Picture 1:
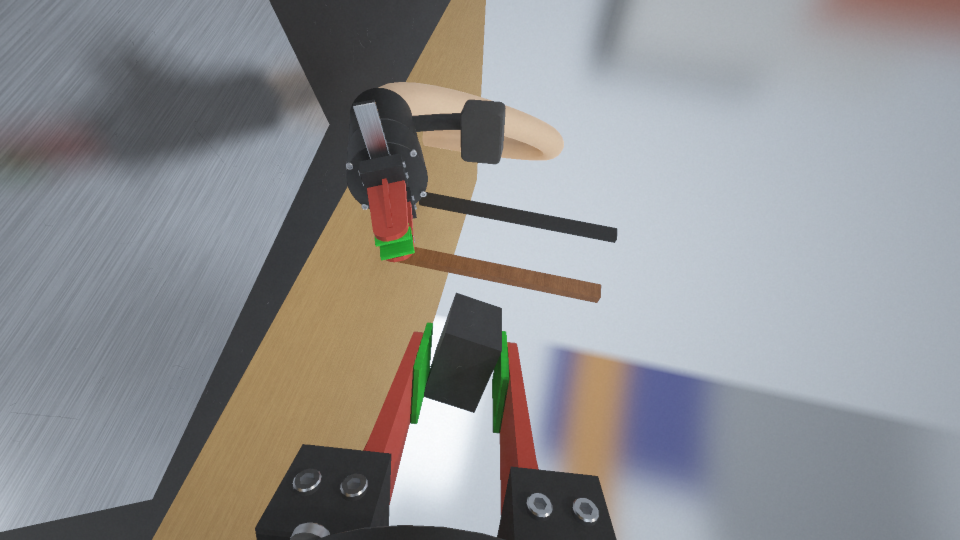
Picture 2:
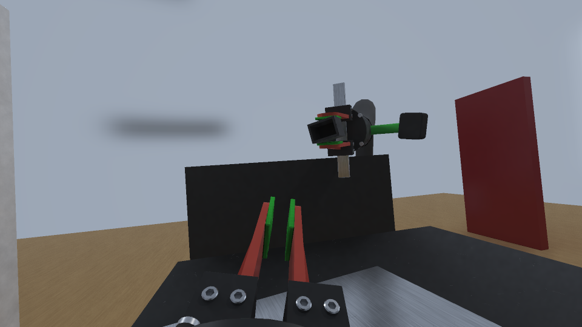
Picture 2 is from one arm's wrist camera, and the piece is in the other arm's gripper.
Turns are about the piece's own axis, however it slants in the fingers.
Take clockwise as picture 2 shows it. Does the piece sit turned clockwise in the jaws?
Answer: No

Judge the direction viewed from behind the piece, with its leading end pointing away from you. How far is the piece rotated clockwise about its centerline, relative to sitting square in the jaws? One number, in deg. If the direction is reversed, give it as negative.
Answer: 12.8
